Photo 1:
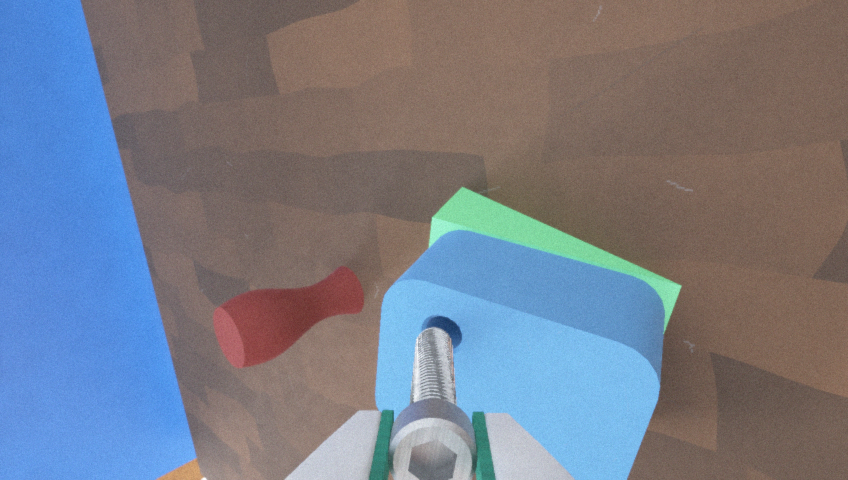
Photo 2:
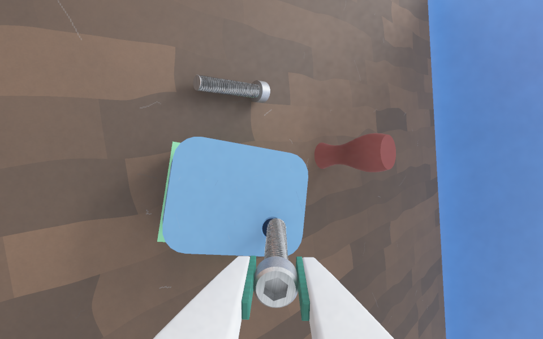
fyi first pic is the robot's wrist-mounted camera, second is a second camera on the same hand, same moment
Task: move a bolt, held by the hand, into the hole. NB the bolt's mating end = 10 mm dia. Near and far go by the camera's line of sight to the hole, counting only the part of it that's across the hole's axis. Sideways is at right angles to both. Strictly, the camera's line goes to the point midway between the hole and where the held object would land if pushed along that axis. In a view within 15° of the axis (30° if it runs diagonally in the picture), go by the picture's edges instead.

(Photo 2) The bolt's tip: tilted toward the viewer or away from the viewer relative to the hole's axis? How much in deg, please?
Away, 16°
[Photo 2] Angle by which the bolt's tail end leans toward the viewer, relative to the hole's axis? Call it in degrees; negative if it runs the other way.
16
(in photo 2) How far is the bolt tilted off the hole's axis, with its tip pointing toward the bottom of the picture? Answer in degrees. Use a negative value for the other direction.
-21
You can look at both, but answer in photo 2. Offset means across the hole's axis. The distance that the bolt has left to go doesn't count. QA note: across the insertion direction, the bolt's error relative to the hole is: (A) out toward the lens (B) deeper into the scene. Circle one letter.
B
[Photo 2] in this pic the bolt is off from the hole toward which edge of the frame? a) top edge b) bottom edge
a
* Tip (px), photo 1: [433, 343]
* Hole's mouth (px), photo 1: [442, 334]
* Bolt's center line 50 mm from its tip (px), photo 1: [432, 444]
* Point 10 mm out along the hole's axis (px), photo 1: [428, 355]
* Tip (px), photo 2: [276, 226]
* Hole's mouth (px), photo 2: [272, 228]
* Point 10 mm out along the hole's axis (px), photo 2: [279, 230]
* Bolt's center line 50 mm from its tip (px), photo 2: [275, 279]
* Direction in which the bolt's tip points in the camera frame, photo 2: [0.02, -0.18, 0.98]
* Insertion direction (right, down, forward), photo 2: [-0.36, 0.07, 0.93]
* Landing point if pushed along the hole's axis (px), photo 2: [274, 225]
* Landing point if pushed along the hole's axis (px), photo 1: [438, 337]
